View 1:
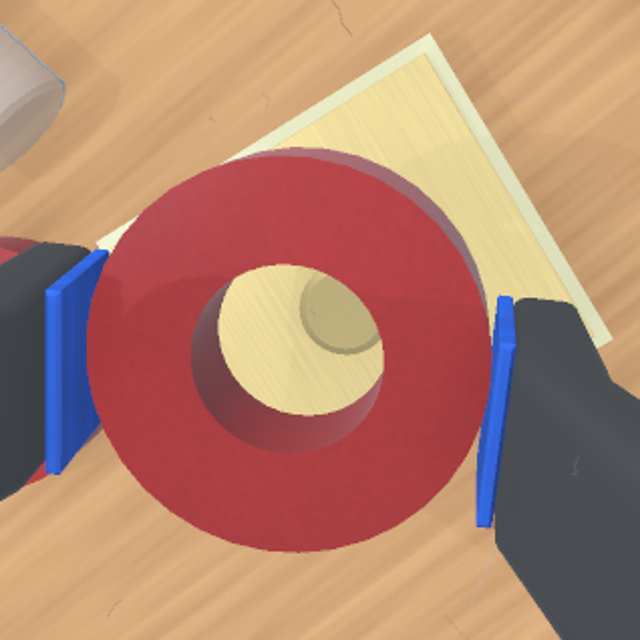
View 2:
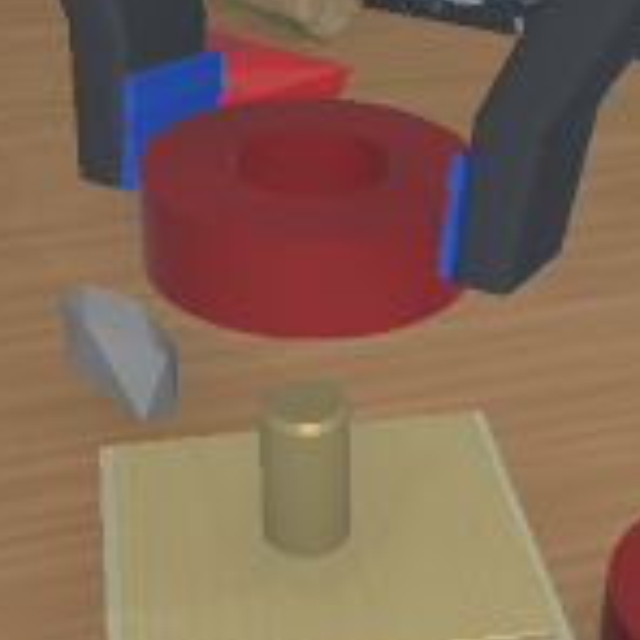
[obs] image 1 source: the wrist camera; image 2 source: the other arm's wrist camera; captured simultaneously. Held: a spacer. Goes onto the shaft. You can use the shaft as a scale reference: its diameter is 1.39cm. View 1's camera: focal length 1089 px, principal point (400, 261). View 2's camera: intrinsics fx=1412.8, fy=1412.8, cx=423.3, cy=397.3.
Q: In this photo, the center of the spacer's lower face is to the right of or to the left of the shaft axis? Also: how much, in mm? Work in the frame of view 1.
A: 2.0 mm left
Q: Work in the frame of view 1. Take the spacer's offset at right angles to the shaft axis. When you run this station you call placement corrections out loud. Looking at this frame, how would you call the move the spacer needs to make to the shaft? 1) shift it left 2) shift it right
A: 2
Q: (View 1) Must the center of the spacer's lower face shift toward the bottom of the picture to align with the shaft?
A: yes
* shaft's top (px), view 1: (344, 310)
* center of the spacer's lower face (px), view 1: (305, 331)
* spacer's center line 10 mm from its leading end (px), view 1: (292, 351)
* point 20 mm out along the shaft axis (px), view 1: (327, 336)
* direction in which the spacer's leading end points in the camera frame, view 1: [0.06, -0.17, 0.98]
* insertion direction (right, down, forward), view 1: [0.06, -0.13, 0.99]
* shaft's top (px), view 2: (304, 400)
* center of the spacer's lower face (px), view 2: (310, 255)
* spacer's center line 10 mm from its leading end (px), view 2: (311, 188)
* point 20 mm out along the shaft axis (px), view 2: (303, 285)
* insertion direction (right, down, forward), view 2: [-0.04, 0.81, 0.59]
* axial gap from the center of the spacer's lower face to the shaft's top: 26.4 mm
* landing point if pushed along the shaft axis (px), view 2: (312, 410)
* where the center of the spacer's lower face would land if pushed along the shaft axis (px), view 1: (331, 297)
